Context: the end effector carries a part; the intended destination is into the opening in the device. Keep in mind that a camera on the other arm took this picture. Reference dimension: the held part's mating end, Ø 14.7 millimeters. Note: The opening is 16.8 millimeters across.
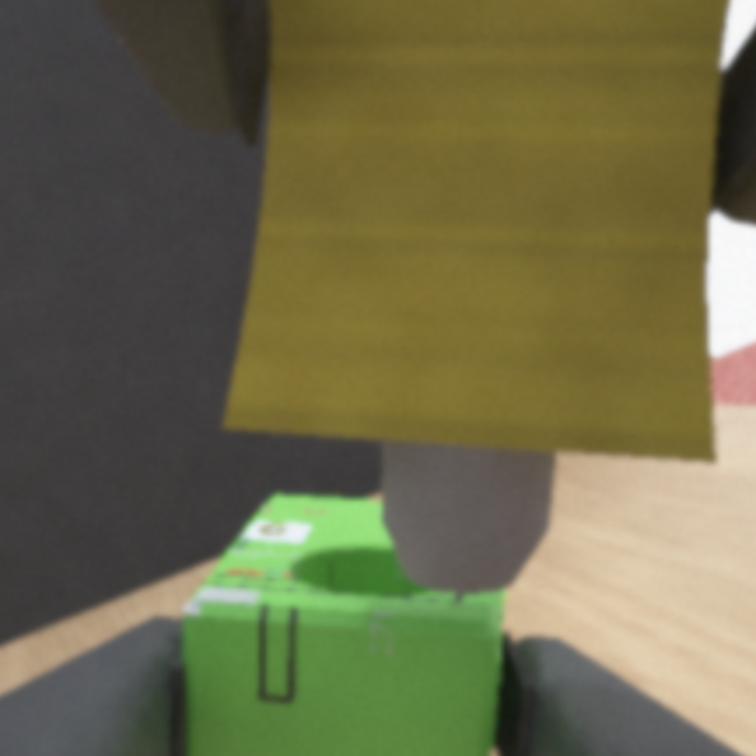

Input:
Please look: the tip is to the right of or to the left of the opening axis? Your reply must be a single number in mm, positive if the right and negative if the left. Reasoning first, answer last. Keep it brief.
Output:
Tip at (460, 575), opening at (374, 568)
Gap along the axis ≈ 3.5 mm
Pushed straight in, it lands at (458, 611)
Its miss has a component of 85.9 px to the right
Scale that way ≈ 10.62 px/mm
Offset = 85.9 / 10.62 = 8.1 mm
Answer: 8.1
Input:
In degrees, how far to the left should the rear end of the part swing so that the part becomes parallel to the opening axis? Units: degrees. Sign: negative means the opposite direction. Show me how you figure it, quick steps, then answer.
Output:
Tip at (460, 575)
30 mm back along its center line: (485, 225)
If it were straight, that would be at (483, 224)
The difference has a component of 1.4 px to the right
At about 12.48 px/mm, that's 1.4 / 12.48 = 0.1 mm
Its rear end leans asin(0.1 / 30) = 0° that way
Answer: 0
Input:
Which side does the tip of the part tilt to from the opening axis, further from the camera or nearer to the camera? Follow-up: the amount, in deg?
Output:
further, 2°
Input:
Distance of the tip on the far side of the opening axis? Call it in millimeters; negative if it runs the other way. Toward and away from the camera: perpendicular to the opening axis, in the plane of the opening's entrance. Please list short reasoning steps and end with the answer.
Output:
Tip at (460, 575), opening at (374, 568)
Gap along the axis ≈ 3.5 mm
Pushed straight in, it lands at (458, 611)
Its miss has a component of 38.7 px nearer to the camera
Scale that way ≈ 3.28 px/mm
Offset = 38.7 / 3.28 = 11.8 mm
Answer: -11.8
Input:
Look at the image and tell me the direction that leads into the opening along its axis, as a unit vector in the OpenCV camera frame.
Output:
[-0.01, 0.94, 0.34]
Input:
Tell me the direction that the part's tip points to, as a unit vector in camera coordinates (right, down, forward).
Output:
[-0.01, 0.93, 0.38]
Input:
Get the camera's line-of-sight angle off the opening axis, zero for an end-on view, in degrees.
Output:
73°
